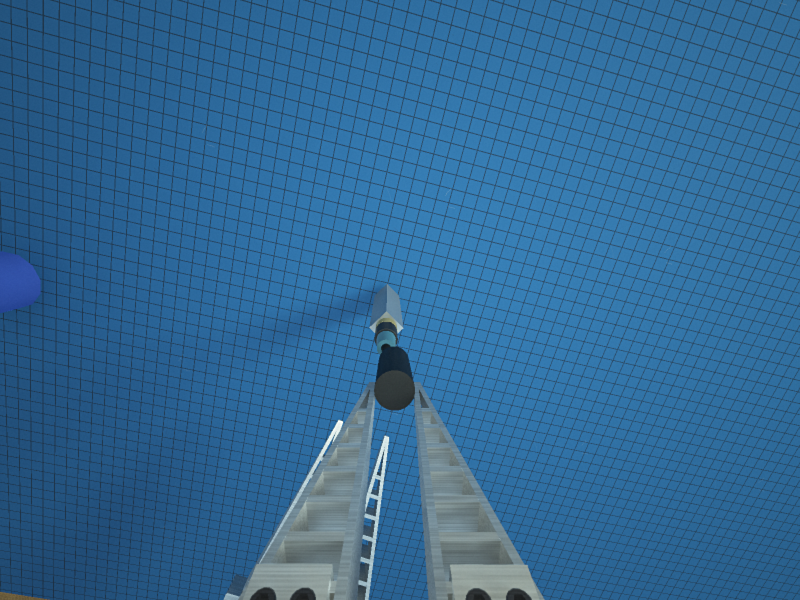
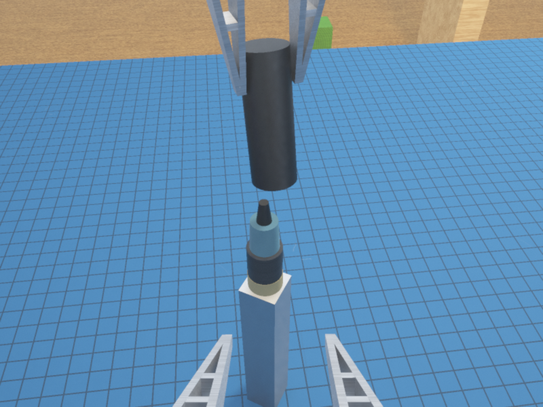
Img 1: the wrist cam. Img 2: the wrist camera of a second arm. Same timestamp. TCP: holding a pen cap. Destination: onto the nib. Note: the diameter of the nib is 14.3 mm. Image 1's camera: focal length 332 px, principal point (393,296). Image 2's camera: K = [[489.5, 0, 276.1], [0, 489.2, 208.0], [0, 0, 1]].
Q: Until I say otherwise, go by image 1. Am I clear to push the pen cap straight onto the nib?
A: No. Swing the pen cap's rear end 10° away from the camera, pivoting on its leading end. Shift the pen cap 5.1 mm left. Then guide it straight on.
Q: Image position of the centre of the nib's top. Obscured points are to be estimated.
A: (385,354)
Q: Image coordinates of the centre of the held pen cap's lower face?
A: (393,361)
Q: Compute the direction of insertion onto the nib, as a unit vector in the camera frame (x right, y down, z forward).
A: [-0.01, -0.23, 0.97]
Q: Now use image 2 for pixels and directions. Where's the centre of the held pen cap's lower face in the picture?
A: (274,179)
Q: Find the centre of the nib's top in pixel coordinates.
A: (263,202)
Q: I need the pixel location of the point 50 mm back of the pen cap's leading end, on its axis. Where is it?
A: (264,60)
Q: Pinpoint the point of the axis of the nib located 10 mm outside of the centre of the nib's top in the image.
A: (263,184)
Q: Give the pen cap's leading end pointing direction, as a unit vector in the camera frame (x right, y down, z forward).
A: [0.07, 0.84, 0.54]
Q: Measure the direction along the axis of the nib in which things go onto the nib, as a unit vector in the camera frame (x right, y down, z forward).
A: [0.00, 0.74, 0.68]
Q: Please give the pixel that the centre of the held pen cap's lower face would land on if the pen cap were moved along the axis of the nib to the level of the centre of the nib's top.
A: (274,199)
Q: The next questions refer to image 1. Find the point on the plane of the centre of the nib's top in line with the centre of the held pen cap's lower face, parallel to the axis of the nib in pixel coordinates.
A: (393,354)
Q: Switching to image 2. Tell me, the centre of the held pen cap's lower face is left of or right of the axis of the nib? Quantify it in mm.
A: Right, 4.7 mm
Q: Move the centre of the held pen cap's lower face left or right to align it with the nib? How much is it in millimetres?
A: Left, 4.7 mm
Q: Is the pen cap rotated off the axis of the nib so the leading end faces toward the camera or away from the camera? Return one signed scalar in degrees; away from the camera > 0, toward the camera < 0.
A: -10
